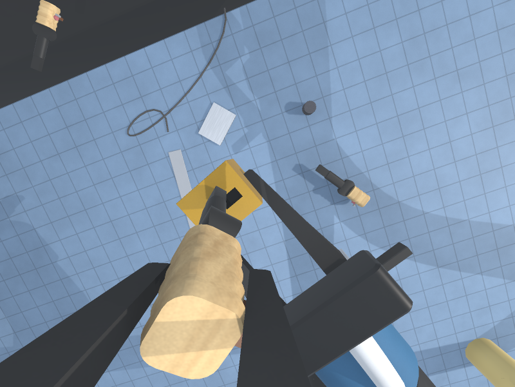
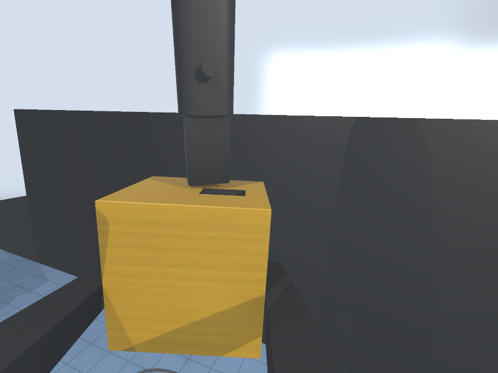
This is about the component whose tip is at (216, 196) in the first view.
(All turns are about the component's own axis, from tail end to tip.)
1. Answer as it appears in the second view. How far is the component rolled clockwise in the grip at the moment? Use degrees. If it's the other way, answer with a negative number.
28
